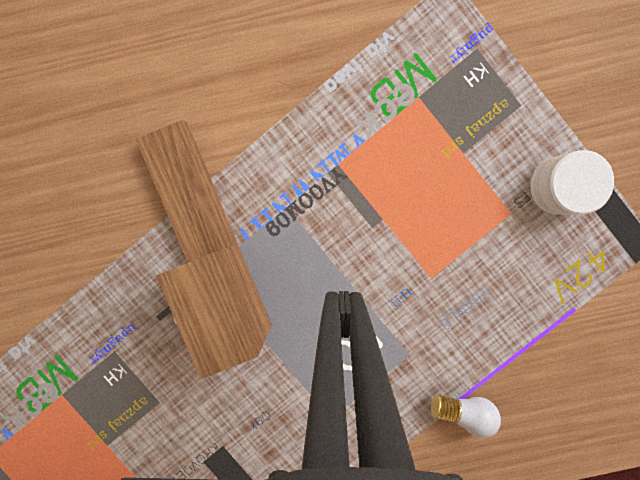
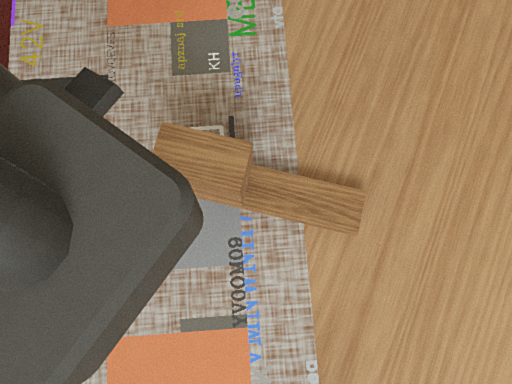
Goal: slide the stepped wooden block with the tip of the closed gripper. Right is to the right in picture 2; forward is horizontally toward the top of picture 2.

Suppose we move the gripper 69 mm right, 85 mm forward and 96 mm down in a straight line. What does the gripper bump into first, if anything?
The stepped wooden block
